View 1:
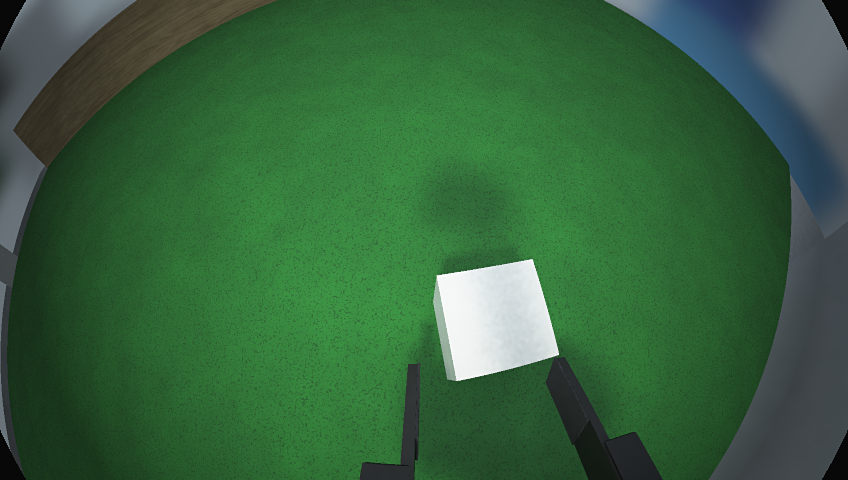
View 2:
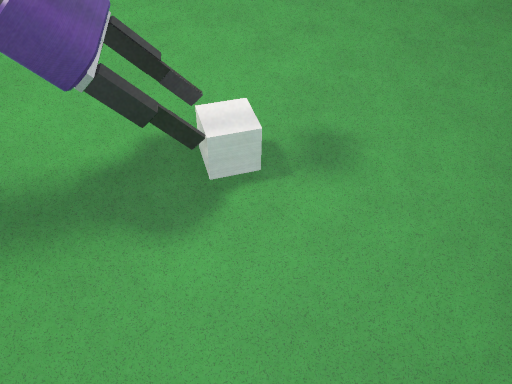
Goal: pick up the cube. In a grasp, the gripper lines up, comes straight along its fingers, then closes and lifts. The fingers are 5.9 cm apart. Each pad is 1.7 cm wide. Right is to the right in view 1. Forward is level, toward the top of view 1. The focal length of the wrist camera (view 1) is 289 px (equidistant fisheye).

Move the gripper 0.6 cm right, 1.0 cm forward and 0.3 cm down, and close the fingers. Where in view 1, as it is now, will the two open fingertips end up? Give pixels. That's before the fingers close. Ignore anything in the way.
(433, 354) and (556, 348)

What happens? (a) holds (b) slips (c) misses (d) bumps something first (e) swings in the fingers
a
